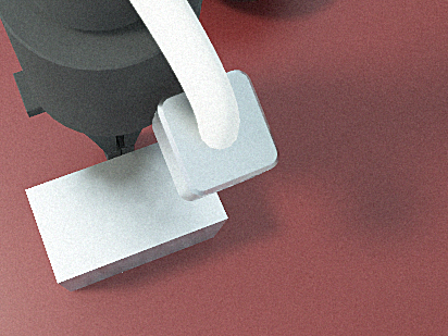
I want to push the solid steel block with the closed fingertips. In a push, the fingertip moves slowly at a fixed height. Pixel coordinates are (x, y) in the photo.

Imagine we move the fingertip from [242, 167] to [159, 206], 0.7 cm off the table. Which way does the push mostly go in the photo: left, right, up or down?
left

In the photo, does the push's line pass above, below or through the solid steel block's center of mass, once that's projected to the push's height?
Through it

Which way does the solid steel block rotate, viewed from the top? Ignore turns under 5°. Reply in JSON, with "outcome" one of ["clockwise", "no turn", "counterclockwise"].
{"outcome": "no turn"}
